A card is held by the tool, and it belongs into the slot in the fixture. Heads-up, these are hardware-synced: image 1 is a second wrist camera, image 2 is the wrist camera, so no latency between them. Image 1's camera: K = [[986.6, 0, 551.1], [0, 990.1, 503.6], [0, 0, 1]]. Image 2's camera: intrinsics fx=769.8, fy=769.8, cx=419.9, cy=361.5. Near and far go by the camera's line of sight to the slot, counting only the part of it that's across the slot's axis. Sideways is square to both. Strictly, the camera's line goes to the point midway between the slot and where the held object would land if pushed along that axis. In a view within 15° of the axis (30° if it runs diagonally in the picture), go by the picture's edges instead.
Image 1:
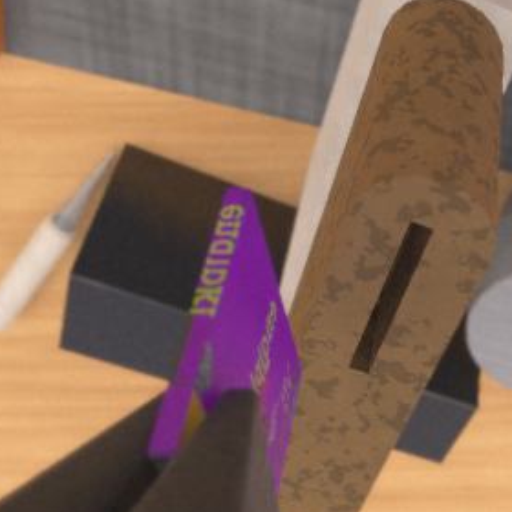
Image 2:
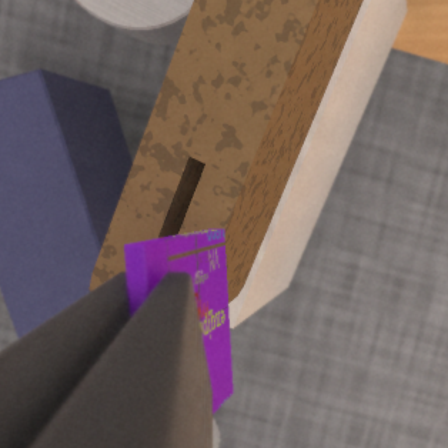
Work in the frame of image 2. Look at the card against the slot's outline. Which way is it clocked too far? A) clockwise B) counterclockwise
B
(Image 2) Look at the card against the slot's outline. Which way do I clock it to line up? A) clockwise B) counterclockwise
A
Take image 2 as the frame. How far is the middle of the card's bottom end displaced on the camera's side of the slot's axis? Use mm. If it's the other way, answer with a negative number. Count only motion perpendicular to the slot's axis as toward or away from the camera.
5.7
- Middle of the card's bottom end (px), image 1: (268, 286)
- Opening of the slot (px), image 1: (387, 303)
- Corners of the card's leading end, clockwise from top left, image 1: (227, 187), (250, 186), (302, 368), (284, 368)
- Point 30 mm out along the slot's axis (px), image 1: (358, 510)
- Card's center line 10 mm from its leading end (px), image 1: (252, 356)
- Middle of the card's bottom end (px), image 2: (222, 312)
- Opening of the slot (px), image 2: (168, 234)
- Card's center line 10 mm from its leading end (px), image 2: (202, 324)
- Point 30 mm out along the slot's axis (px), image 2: (84, 250)
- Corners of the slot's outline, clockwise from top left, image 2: (189, 156), (205, 164), (148, 310), (132, 303)
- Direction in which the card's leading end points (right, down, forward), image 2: [0.01, -0.22, 0.98]
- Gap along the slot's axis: 9.2 mm
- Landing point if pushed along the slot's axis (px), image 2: (237, 303)
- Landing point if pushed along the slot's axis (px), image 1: (282, 229)
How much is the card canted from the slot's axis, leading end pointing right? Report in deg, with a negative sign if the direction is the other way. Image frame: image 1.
-0.3
